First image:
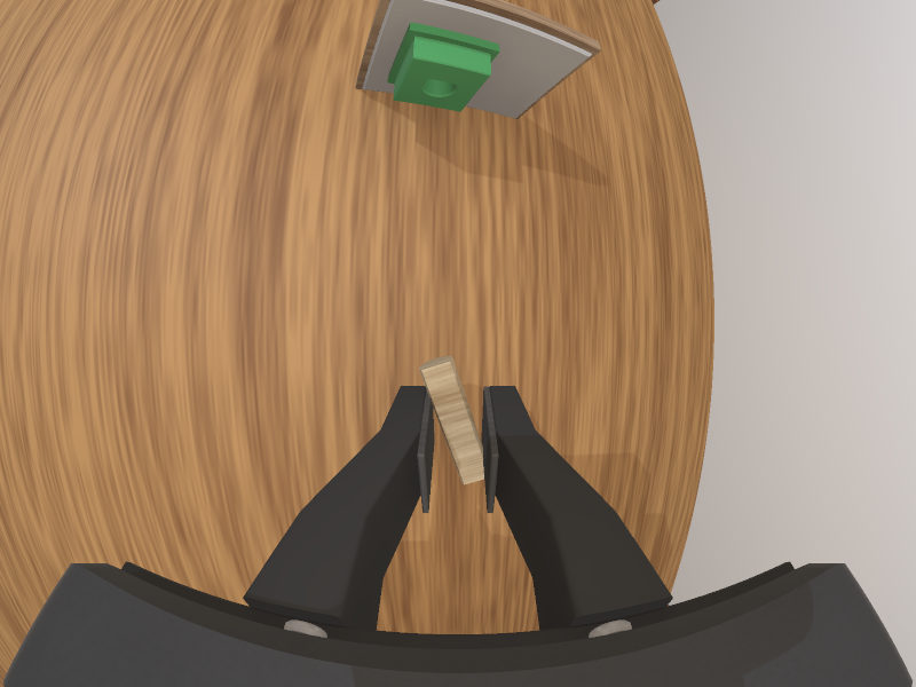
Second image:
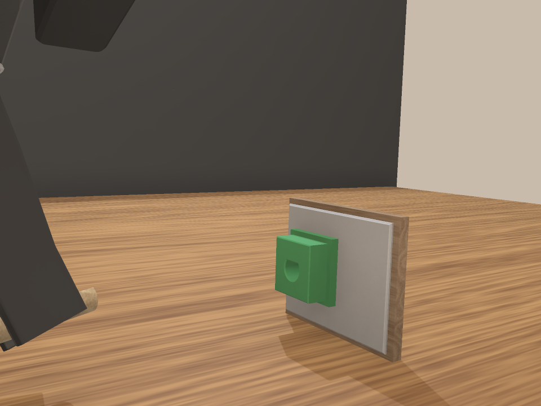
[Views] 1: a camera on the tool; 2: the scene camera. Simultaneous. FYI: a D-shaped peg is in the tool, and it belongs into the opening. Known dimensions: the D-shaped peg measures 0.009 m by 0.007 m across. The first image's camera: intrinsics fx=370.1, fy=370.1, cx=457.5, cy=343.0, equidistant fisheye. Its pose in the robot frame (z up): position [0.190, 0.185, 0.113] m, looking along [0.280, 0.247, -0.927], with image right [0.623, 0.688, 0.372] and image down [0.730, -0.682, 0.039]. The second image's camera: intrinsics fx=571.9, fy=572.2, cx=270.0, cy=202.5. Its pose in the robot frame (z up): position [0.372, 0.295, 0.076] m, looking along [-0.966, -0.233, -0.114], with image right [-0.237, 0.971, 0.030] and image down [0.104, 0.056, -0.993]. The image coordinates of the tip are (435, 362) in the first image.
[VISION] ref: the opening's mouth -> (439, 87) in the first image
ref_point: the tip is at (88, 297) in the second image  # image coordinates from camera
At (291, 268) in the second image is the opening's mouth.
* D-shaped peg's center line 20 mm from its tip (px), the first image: (459, 430)
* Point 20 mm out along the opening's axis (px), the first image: (438, 144)
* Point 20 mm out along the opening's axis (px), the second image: (247, 274)
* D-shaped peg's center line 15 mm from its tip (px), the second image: (45, 311)
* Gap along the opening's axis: 7.84 cm
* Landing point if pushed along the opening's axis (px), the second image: (291, 270)
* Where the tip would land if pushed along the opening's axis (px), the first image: (438, 89)

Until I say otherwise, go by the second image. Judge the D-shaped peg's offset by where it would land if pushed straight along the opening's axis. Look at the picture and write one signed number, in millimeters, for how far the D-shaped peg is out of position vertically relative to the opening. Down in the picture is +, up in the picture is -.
+0.8 mm

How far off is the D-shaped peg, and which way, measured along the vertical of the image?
0.8 mm toward the bottom

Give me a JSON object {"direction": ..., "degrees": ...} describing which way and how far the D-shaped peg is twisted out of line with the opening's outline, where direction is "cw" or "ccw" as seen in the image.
{"direction": "ccw", "degrees": 22}

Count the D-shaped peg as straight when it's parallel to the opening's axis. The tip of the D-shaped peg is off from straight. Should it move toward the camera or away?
toward

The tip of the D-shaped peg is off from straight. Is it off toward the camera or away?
away

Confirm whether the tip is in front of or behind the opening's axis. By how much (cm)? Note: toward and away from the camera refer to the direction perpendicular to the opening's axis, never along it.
0.02 cm behind

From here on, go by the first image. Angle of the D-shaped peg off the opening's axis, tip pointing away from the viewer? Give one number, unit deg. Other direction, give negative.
-10

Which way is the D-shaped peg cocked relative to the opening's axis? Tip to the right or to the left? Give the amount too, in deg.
18 degrees left
